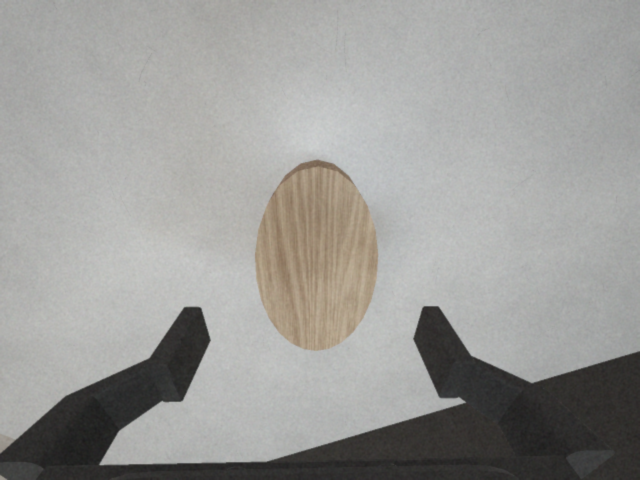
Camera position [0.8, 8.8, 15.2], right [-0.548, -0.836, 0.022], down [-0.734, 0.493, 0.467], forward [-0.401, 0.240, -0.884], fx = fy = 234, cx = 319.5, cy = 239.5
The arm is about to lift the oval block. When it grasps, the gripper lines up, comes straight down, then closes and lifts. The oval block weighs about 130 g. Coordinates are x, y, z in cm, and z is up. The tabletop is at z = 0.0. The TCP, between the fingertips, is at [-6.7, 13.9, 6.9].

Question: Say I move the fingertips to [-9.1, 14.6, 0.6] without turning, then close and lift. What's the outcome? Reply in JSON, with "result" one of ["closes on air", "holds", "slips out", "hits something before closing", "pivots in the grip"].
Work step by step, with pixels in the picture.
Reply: Open fingertips: [256, 282] and [388, 282]
Their height above the table: 0.6 cm
Way in: clear.
The fingers overlap it by 1.7 cm from their tips.
Width at the pads: 8.1 cm
Once gripped, the pads press on it about 5° from head-on.
Weight: about 130 g
Center of mass: [316, 268], 1.7 cm horizontally from the middle of where it's gripped
The pads can hold that.
Answer: {"result": "holds"}

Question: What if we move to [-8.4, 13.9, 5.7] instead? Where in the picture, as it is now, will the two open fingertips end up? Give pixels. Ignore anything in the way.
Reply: [238, 325] and [420, 325]

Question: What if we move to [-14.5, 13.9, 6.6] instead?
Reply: [300, 393] and [461, 391]
